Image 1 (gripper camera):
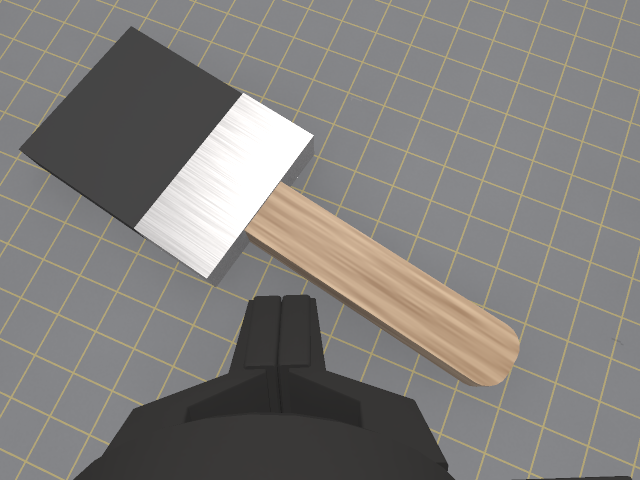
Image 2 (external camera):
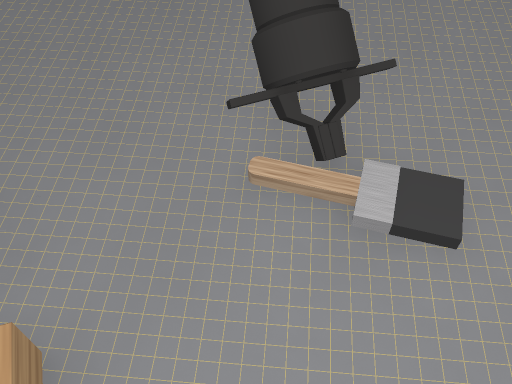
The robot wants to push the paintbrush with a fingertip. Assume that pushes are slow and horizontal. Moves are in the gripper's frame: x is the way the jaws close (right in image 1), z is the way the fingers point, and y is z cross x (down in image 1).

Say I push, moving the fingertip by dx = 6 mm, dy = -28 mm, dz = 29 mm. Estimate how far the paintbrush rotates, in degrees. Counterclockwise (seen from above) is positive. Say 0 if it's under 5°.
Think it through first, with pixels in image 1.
The push goes from (284, 324) to (303, 187).
In image 1, it goes mostly up.
The center of mass is at (239, 195).
The push's line passes right of the center of mass.
Pushing up, right of the center of mass, turns it counterclockwise.
Answer: 22
